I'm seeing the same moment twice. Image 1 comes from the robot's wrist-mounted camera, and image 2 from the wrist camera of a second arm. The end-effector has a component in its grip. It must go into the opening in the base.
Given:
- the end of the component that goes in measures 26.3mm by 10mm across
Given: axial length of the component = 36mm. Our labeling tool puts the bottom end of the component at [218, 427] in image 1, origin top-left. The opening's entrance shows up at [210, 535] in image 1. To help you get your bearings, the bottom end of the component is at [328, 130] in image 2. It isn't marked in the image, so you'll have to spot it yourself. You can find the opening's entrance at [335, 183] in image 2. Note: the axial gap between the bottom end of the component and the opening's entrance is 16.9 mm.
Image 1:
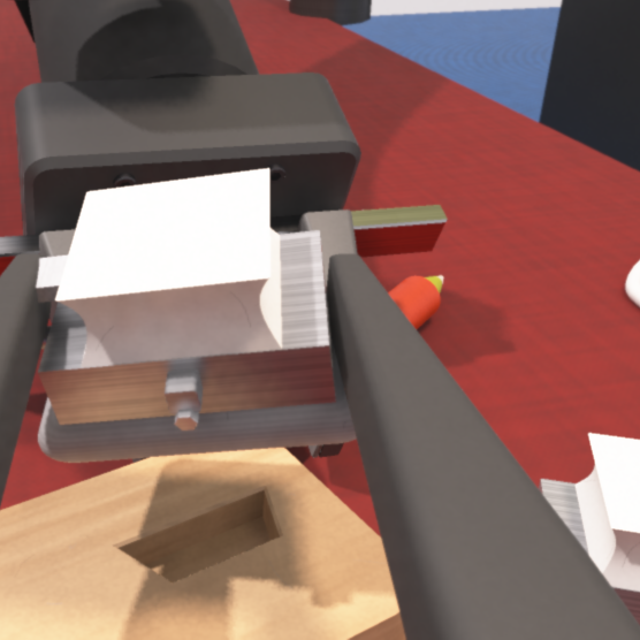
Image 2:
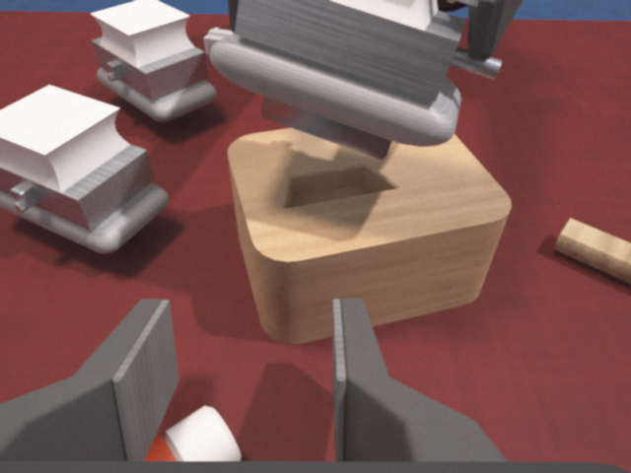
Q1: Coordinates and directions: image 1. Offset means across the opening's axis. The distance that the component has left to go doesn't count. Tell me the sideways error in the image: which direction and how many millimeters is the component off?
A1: Right, 1.1 mm
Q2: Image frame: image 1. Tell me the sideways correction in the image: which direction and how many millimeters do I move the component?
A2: Left, 1.1 mm
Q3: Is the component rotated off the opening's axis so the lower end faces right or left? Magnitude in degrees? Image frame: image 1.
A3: right, 10.2 deg
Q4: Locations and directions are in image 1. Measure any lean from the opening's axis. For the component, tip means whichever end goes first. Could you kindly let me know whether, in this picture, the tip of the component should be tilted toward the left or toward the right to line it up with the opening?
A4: The tip should be tilted toward the left.
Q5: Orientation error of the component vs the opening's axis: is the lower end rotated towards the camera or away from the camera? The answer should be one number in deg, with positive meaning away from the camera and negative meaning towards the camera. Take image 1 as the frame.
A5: +11.5
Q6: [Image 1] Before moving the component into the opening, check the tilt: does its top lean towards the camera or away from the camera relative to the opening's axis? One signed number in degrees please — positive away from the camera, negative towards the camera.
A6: -11.5
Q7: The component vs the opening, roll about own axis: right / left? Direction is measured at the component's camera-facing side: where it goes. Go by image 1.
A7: left
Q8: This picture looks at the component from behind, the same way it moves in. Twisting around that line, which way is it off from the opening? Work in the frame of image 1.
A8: Clockwise.
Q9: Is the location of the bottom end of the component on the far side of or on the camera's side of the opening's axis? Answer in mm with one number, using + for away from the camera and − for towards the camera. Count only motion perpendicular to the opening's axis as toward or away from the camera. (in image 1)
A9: +4.8
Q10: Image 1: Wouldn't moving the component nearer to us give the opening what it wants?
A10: Yes
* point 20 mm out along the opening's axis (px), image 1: [210, 429]
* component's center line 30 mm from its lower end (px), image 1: [179, 270]
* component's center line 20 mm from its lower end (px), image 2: [355, 30]
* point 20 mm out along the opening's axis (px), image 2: [339, 106]
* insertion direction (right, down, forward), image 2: [-0.01, 0.72, 0.69]
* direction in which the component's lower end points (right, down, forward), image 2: [-0.23, 0.79, 0.56]
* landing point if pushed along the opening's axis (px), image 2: [326, 195]
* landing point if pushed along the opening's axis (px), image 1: [217, 514]
